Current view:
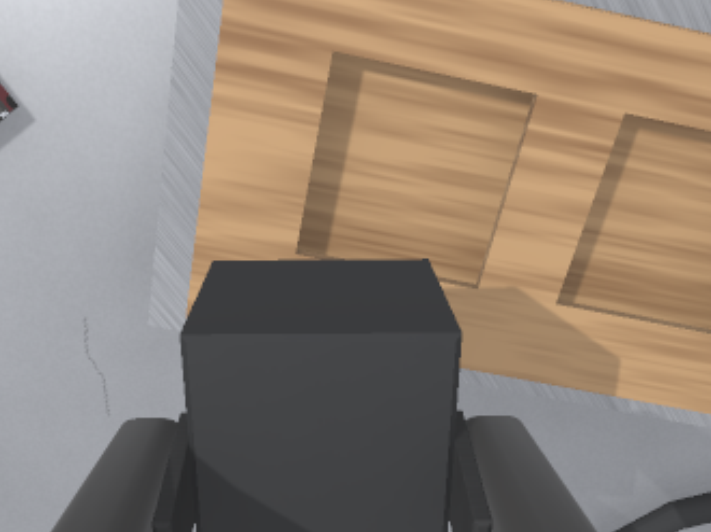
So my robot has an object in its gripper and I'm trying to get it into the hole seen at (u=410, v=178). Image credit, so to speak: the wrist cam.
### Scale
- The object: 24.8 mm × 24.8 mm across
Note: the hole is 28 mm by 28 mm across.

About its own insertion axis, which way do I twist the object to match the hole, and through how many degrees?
Clockwise, through 11 degrees.
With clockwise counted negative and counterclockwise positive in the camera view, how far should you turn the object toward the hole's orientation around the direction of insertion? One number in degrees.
-11°
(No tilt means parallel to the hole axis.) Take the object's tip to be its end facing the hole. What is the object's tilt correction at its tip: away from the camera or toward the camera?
The tip needs 5° toward the camera.
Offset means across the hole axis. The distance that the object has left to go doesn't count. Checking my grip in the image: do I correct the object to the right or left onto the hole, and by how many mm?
Right, 14 mm
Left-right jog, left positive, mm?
-14 mm
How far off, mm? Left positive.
14 mm
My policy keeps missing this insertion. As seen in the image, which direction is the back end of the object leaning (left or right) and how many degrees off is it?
Right, 2 degrees
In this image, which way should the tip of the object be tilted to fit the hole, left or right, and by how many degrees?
Right, 2 degrees
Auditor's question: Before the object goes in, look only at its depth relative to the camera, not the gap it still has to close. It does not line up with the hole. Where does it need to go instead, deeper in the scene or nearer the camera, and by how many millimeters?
Nearer the camera, 13 mm
